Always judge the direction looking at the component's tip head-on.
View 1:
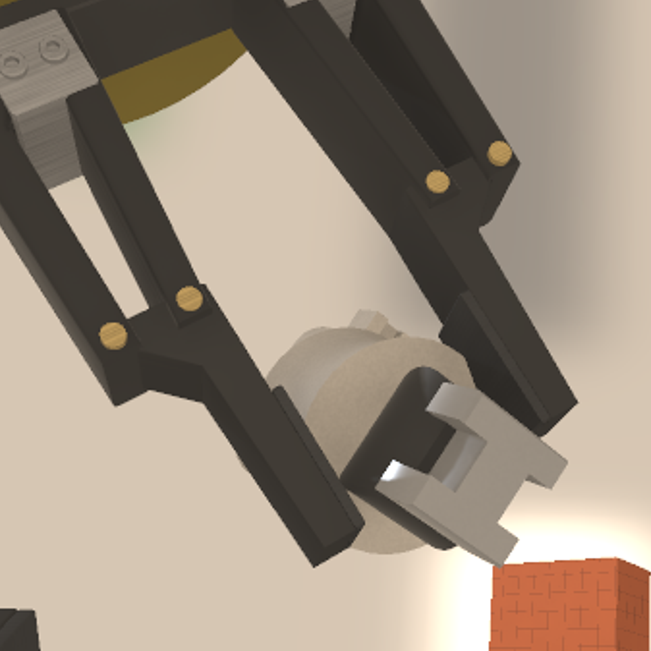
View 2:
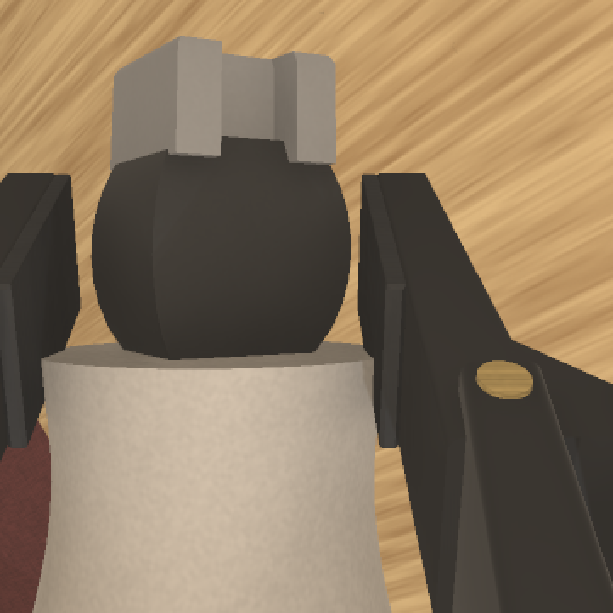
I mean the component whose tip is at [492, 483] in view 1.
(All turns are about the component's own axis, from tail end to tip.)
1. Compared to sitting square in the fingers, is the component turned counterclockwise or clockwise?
Counterclockwise
